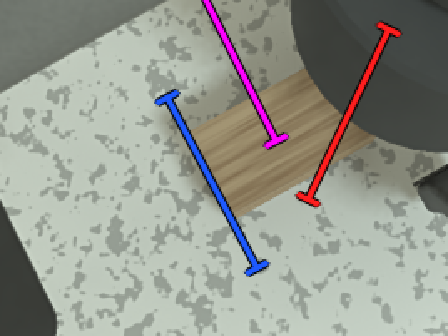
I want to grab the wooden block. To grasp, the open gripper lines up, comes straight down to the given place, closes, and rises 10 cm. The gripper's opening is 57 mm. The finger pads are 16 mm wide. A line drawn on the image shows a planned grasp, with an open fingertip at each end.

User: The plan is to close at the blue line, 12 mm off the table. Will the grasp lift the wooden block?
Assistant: Yes
